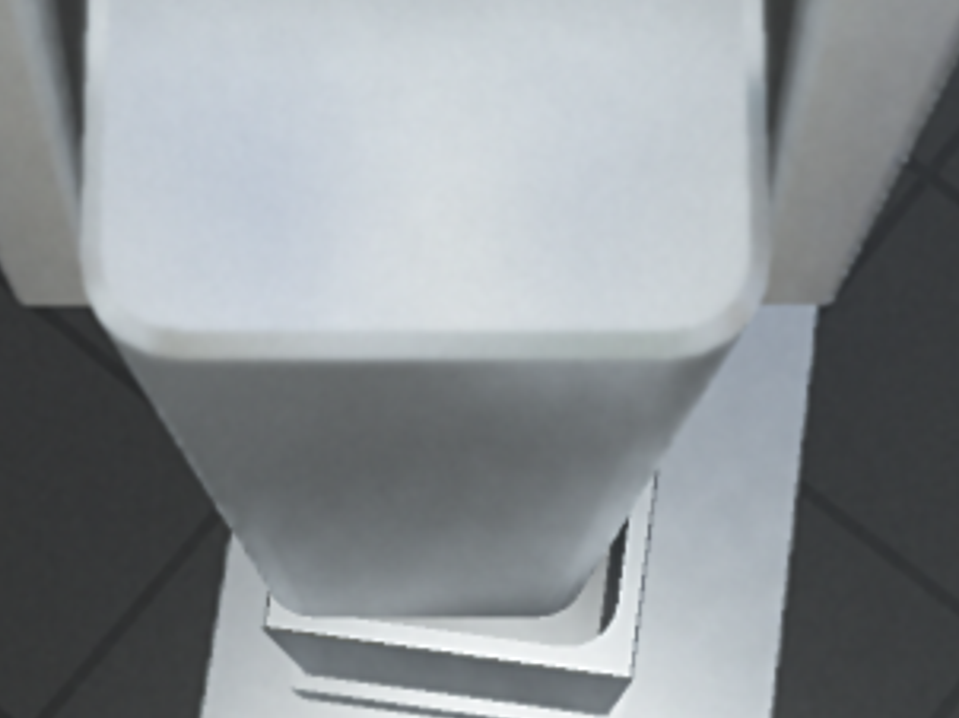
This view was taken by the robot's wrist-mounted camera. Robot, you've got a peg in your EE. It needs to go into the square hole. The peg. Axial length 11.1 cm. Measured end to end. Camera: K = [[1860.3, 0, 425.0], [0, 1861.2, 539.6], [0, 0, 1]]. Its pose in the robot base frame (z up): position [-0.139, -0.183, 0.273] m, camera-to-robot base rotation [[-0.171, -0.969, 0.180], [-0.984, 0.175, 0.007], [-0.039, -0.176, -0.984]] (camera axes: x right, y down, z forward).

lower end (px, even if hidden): [425, 460]
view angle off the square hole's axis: 12°
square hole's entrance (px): [472, 473]
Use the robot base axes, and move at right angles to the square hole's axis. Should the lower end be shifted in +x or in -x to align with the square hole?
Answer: -x
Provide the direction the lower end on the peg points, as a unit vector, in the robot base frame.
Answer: [0.02, 0.04, -1.00]
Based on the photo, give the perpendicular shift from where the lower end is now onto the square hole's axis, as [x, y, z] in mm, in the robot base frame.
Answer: [-2.1, -4.8, 0.0]
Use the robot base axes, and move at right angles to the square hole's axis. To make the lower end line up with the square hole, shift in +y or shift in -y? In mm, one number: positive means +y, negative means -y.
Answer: -4.8
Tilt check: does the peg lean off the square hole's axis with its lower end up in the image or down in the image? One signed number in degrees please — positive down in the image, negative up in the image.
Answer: -1
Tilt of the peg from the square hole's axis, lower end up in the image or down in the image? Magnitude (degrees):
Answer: up, 1°
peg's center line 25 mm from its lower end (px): [425, 408]
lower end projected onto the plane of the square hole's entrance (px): [425, 462]
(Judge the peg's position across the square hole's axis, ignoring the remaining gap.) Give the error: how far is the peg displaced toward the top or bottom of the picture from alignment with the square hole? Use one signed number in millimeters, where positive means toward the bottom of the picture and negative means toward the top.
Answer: -1.2 mm
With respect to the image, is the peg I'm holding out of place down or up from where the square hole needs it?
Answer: up
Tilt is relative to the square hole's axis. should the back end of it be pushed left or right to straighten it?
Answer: left
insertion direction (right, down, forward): [0.04, 0.18, 0.98]
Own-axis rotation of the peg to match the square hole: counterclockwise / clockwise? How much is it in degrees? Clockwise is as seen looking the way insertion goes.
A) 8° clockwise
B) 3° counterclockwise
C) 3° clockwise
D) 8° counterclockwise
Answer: A
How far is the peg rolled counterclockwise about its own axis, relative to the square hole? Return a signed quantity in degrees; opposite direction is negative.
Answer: 8
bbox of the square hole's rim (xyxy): [288, 299, 652, 654]
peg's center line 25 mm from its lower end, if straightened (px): [415, 404]
